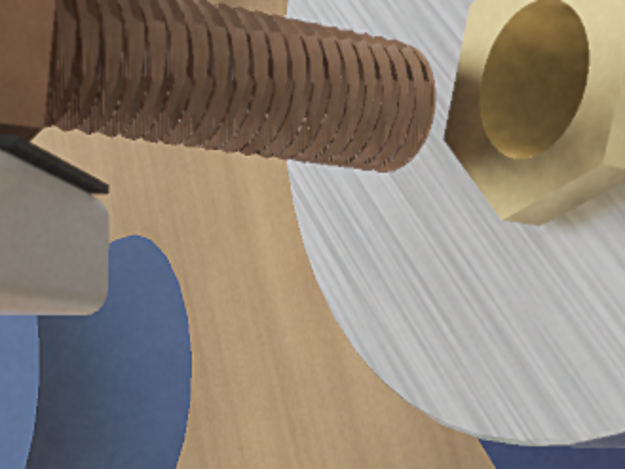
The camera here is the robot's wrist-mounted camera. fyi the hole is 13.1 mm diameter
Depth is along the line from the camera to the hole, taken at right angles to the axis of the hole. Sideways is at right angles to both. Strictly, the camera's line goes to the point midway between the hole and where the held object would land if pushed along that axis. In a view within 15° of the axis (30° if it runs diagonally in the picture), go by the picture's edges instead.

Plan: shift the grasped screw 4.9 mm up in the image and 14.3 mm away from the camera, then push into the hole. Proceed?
Not yet. That move goes the wrong way. Swing the grasped screw's tail end 5° away from the camera, pivoting on its tip. Move the grasped screw 4.9 mm up in the image and 14.3 mm toward the camera. Then slide it straight in.
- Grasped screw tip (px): [395, 108]
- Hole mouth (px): [531, 79]
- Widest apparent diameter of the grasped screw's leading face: 128 px
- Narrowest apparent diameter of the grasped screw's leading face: 80 px
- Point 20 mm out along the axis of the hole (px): [336, 32]
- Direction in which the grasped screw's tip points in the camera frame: [0.80, -0.04, 0.60]
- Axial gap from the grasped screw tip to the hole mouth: 2.8 mm
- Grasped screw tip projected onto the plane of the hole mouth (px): [419, 113]
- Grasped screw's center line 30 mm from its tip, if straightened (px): [97, 47]
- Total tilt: 5°
